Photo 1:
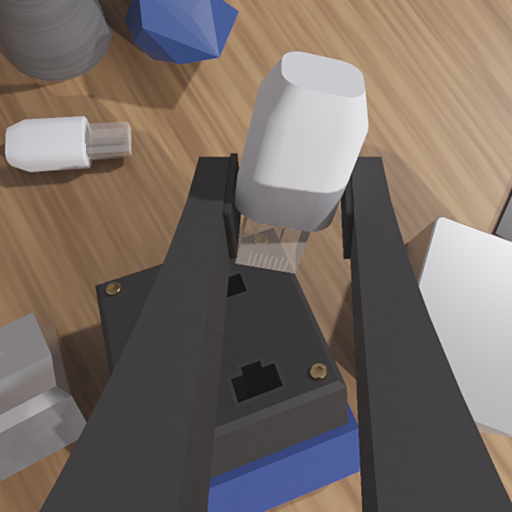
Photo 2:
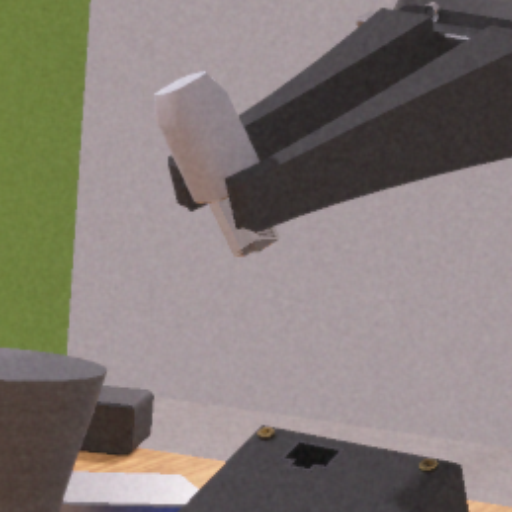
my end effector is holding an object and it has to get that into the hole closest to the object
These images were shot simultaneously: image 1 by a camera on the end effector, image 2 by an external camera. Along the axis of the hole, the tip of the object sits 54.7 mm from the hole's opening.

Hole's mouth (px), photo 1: (256, 382)
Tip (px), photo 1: (266, 256)
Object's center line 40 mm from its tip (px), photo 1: (320, 84)
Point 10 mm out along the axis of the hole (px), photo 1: (252, 362)
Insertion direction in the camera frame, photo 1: [0.07, 0.72, 0.69]
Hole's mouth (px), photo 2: (312, 454)
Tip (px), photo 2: (257, 245)
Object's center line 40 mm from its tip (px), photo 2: (183, 91)
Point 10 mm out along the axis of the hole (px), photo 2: (304, 420)
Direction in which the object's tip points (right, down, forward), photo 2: [0.44, 0.85, 0.27]
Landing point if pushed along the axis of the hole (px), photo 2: (299, 437)
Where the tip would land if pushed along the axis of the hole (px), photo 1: (288, 391)

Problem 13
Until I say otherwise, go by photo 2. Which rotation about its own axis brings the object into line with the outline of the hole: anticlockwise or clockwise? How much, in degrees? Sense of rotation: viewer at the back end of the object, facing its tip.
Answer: Anticlockwise, 21°

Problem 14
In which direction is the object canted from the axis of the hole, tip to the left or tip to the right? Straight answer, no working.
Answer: Right

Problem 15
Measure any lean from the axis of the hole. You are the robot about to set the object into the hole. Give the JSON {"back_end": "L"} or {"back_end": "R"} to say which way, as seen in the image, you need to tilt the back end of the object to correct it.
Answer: {"back_end": "R"}

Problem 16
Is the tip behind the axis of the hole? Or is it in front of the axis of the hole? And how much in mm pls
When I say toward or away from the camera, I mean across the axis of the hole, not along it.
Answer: Behind, 9 mm

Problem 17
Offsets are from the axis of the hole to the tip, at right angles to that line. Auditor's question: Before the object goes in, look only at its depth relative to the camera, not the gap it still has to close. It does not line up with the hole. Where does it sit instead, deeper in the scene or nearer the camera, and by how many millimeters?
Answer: Deeper in the scene, 9 mm

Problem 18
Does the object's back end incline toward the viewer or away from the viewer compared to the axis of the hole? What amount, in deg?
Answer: Away, 13°

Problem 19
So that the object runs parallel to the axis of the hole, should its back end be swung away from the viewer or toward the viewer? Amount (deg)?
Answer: Toward, 13°

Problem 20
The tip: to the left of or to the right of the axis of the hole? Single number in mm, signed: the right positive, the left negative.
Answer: -2

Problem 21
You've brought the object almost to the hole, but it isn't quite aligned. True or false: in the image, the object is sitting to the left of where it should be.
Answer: True

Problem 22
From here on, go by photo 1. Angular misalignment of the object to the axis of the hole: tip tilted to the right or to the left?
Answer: Left

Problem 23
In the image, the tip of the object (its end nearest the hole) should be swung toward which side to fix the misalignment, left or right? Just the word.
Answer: right
